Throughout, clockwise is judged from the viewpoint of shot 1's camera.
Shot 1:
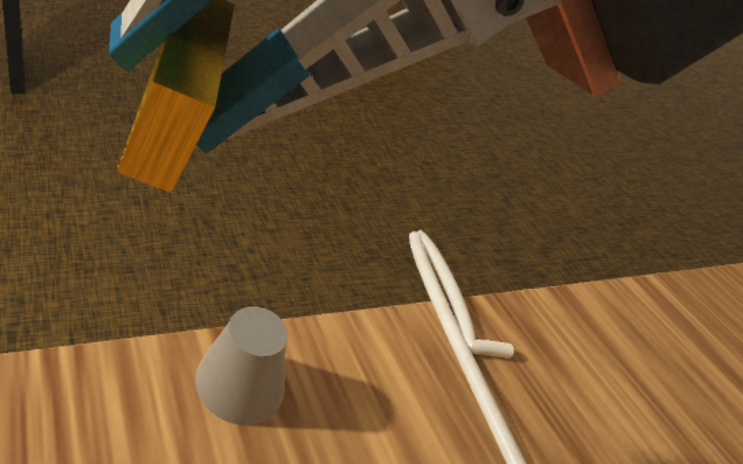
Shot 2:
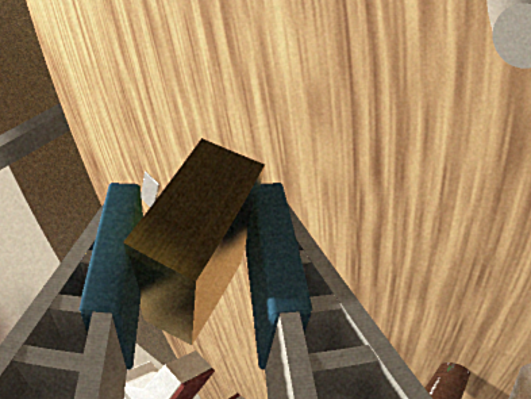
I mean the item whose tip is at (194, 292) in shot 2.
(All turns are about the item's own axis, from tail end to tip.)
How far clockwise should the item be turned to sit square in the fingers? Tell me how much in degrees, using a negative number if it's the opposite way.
29
